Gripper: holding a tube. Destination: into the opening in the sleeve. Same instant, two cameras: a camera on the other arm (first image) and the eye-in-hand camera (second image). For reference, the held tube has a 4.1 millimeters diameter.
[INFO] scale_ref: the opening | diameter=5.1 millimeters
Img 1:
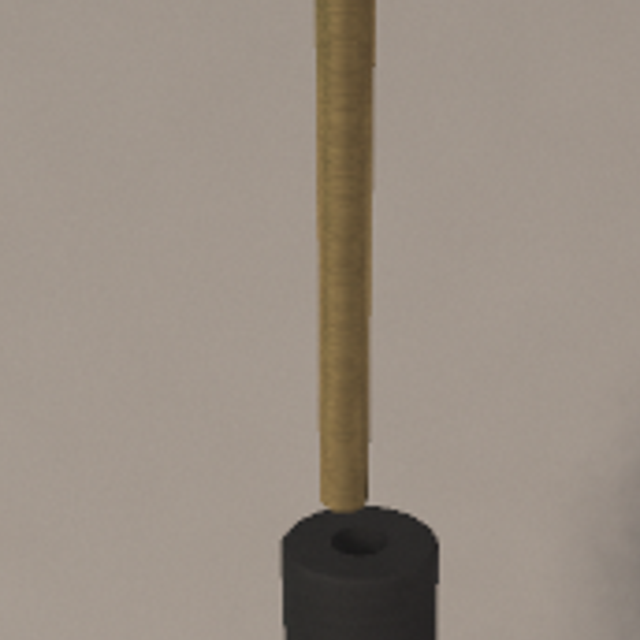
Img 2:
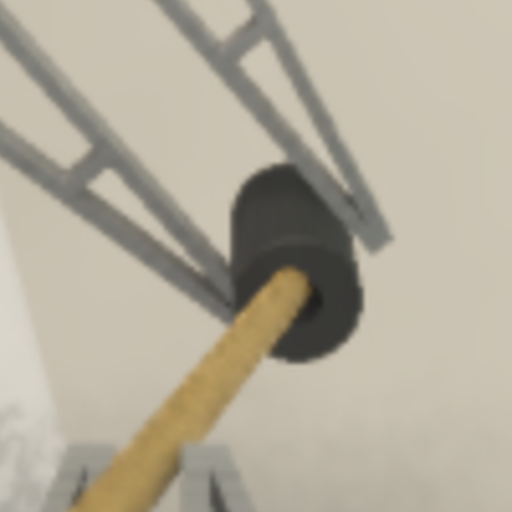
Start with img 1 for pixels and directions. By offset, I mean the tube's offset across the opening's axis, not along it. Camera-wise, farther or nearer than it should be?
Nearer
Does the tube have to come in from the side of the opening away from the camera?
No
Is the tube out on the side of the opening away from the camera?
No
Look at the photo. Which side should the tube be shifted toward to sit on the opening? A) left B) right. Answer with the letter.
B
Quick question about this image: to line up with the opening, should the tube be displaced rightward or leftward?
It should be displaced rightward.
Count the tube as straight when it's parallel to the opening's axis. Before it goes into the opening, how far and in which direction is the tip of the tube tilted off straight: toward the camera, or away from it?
12° away from the camera
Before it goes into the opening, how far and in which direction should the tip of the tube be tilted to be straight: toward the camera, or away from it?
12° toward the camera
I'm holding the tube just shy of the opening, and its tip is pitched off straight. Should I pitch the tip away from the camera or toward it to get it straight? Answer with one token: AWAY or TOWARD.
TOWARD
